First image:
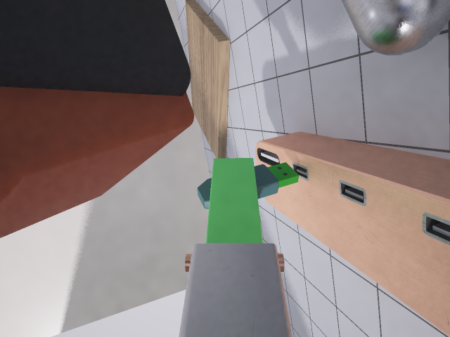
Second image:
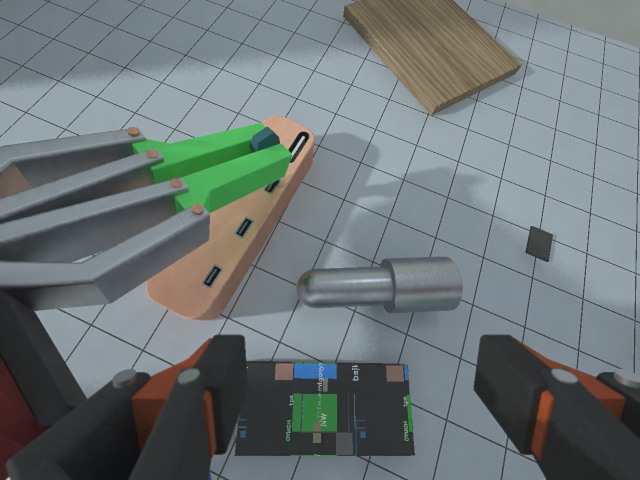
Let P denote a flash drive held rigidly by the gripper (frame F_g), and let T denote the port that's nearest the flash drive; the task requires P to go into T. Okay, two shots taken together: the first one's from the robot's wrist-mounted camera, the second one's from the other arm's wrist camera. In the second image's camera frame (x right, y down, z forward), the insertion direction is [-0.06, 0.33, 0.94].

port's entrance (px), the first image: (300,171)
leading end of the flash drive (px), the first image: (292,171)
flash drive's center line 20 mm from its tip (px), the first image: (255,182)
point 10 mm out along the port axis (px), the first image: (282,176)
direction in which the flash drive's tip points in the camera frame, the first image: [0.92, -0.24, 0.29]
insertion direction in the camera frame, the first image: [0.94, -0.24, 0.25]
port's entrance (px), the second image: (272,184)
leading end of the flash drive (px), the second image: (273,179)
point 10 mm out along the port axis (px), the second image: (270,176)
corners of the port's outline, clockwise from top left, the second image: (273,176), (279,179), (270,193), (264,190)
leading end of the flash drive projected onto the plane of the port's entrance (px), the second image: (273,182)
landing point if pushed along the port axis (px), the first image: (297,170)
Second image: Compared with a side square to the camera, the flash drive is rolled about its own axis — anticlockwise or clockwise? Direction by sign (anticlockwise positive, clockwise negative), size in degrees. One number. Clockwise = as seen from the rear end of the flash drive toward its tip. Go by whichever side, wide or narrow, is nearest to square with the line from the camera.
+28
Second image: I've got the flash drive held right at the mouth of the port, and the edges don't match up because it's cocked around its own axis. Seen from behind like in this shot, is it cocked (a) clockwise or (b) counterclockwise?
a
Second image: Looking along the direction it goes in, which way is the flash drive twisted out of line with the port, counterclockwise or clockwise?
It's twisted 22° clockwise out of line.
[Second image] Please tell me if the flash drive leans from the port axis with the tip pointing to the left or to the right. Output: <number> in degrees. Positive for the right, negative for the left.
+1
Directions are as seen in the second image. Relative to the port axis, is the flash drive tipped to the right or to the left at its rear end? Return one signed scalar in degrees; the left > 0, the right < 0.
+1
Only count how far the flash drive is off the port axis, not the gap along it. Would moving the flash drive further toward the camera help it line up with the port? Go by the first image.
Yes
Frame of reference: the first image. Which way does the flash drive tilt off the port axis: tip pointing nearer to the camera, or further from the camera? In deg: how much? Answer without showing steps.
2 degrees further
